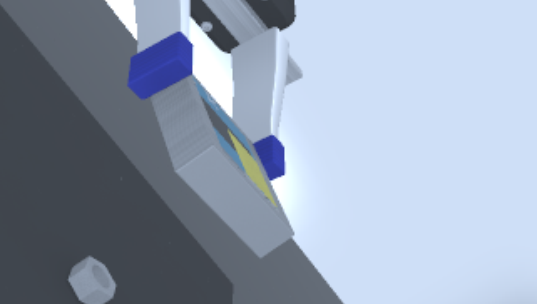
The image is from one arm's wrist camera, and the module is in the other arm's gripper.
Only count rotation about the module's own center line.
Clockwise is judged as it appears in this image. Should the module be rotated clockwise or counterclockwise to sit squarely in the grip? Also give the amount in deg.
counterclockwise, 2 degrees

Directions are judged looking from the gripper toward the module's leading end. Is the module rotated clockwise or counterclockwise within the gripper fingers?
counterclockwise

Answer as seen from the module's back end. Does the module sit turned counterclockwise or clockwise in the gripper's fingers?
counterclockwise
